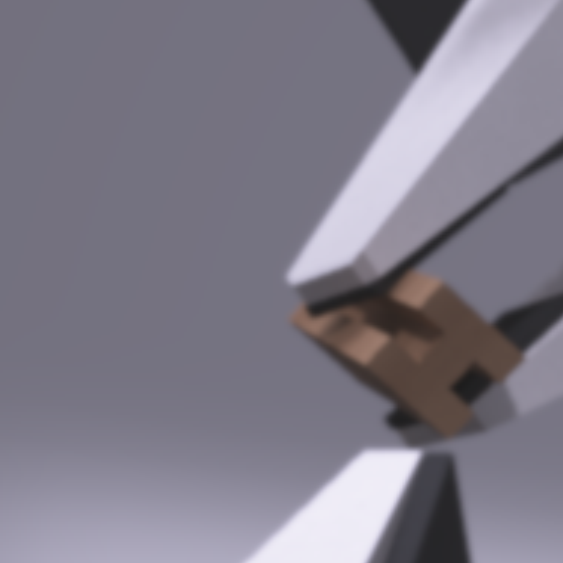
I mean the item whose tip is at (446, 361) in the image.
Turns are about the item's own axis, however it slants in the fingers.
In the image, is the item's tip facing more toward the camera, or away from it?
Toward

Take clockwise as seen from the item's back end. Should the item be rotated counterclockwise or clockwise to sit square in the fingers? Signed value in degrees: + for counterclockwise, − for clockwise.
13

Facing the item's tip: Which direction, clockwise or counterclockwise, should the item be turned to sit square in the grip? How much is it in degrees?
Clockwise, 13°

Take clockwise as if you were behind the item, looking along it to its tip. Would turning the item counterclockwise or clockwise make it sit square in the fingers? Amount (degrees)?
Counterclockwise, 13°

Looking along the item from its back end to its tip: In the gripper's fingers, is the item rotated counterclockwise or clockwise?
Clockwise
